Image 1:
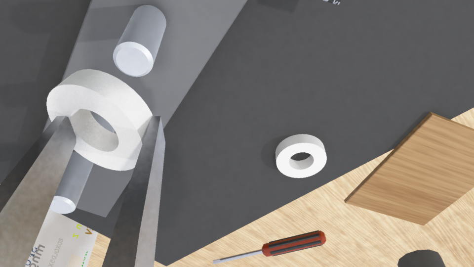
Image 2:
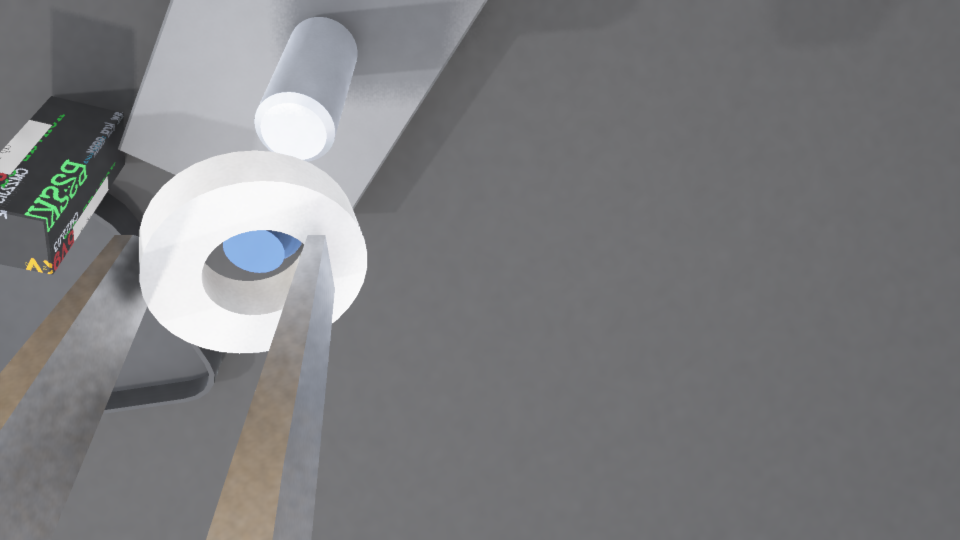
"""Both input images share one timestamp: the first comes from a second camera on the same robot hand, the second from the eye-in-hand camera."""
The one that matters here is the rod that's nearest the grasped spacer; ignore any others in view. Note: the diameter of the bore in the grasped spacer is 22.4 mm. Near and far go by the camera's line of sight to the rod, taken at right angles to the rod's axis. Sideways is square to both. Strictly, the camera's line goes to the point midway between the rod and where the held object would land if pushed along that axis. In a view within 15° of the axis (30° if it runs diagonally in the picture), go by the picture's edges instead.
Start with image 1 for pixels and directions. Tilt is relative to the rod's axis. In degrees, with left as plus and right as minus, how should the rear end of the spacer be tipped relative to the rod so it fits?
-17°
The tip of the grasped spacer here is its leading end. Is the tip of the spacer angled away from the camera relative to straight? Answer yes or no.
no
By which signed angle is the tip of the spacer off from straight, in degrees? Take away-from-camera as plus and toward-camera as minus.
-10°
